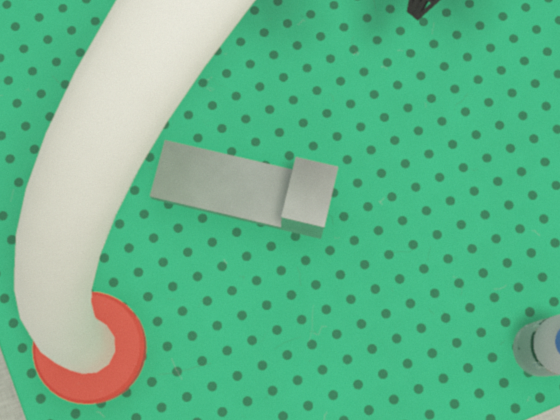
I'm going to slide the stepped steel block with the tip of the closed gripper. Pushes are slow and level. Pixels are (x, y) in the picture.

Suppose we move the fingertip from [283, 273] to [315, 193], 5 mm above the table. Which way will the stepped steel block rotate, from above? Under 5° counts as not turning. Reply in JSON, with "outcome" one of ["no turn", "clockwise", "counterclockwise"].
{"outcome": "counterclockwise"}
